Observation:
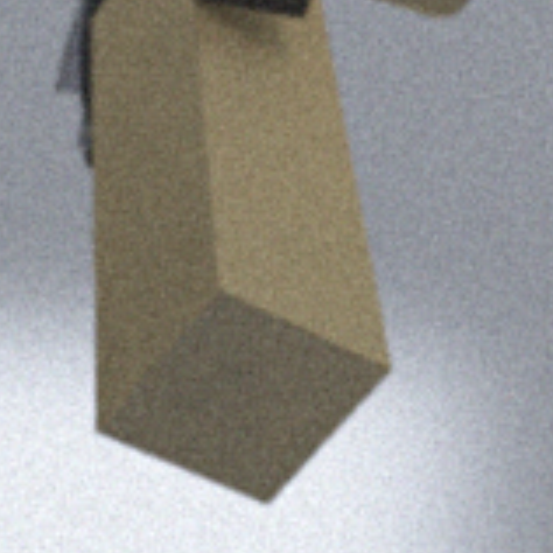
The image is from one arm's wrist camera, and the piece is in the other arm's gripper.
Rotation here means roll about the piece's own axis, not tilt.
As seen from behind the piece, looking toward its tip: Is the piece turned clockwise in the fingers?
No

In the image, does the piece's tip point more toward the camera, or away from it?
Toward
